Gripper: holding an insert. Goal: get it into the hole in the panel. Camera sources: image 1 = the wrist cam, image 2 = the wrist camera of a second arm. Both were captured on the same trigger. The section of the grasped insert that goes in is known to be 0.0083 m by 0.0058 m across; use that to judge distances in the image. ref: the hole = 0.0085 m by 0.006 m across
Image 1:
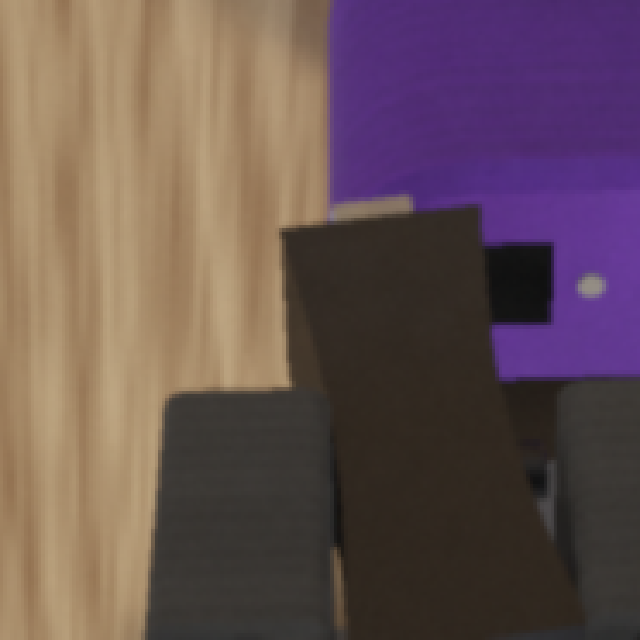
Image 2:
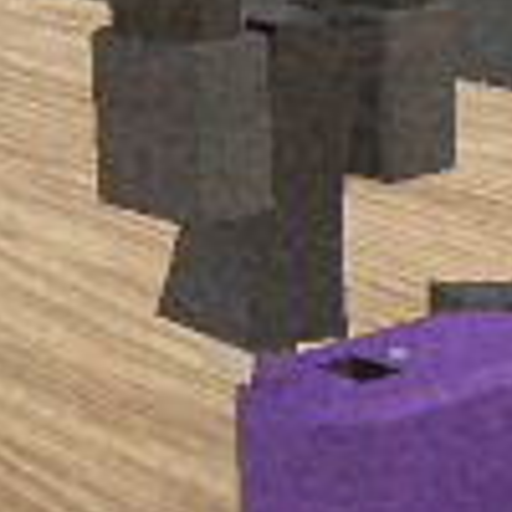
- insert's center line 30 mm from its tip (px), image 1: (443, 595)
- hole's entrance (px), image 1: (514, 284)
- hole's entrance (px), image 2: (358, 368)
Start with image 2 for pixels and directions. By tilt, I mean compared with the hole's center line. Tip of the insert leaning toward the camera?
Yes
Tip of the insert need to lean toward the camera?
No
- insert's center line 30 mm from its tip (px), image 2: (274, 94)
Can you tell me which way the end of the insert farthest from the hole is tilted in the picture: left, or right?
Right
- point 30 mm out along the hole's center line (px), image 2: (351, 93)
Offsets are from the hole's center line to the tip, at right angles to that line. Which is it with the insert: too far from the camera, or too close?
Too close to the camera, 2.5 mm.
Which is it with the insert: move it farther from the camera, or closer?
Move it farther from the camera, 2.5 mm.
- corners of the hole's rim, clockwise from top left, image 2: (311, 366), (352, 354), (405, 370), (363, 383)
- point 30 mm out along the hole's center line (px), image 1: (548, 634)
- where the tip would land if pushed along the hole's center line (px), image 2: (247, 379)
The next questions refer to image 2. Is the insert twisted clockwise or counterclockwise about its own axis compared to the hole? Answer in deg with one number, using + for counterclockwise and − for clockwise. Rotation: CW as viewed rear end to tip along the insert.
0.0
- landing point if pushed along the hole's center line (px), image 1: (371, 231)
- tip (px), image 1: (371, 238)
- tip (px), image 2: (246, 373)
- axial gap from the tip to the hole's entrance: 0.7 mm
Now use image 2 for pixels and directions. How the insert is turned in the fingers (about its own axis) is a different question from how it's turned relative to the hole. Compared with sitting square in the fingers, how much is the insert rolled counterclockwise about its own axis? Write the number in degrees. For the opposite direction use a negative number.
-0.2
